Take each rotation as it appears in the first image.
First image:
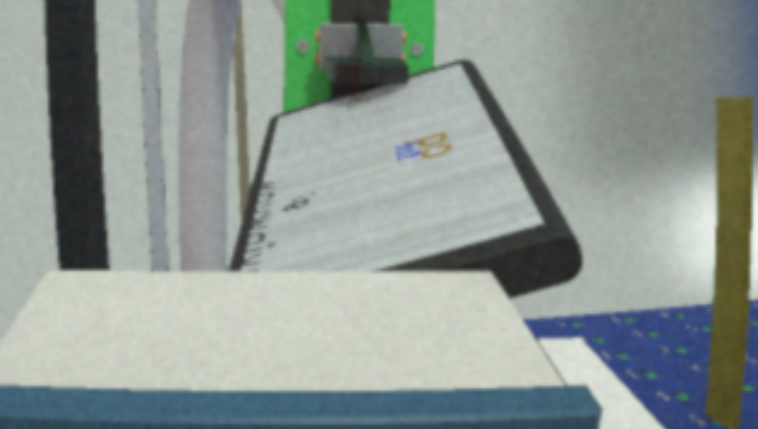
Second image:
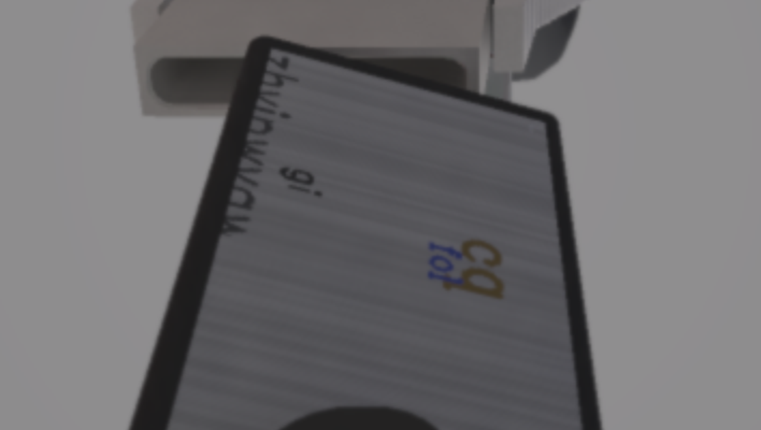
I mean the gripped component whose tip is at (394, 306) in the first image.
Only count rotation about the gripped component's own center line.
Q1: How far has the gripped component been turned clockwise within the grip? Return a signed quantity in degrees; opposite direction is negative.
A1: -19
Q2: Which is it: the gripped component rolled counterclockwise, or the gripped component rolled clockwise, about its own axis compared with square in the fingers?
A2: Counterclockwise
